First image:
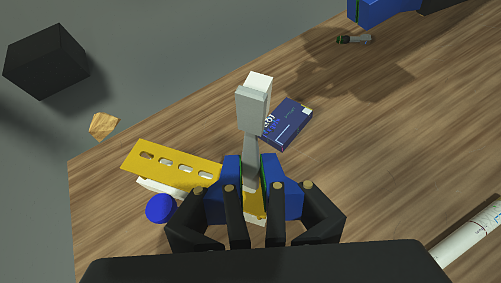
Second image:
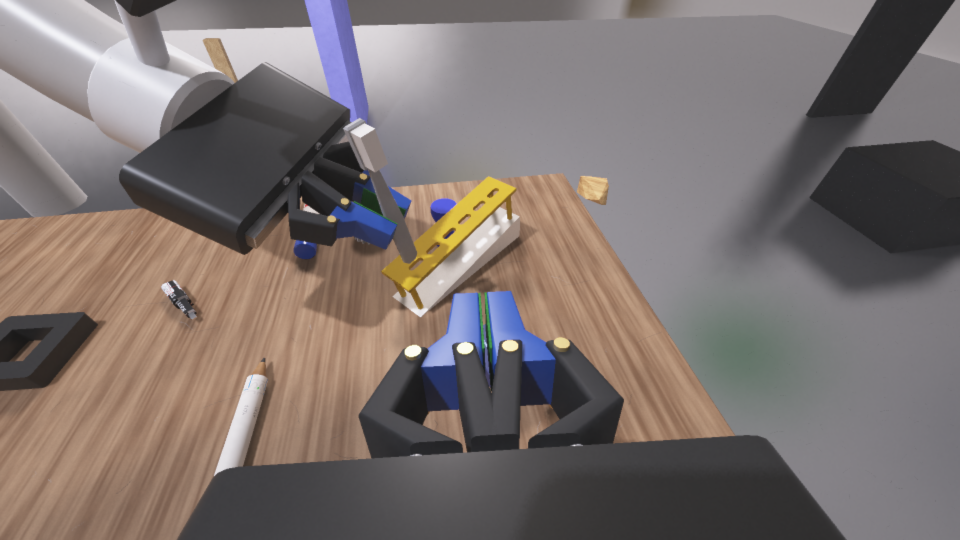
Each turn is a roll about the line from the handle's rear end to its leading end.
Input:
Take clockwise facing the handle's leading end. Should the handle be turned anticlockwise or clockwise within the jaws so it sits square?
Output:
clockwise

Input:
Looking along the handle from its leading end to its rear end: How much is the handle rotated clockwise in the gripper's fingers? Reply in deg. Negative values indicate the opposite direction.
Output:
-25

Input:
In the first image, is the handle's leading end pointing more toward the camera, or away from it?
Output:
away
